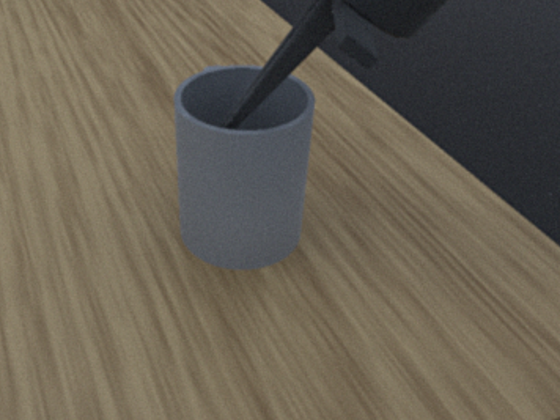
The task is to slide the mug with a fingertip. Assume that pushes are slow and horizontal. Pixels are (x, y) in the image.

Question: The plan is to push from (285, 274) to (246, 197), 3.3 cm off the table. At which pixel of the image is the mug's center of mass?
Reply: (238, 170)

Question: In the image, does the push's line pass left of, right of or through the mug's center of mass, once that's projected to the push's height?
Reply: Through it

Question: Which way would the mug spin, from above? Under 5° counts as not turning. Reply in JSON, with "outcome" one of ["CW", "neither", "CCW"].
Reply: {"outcome": "neither"}
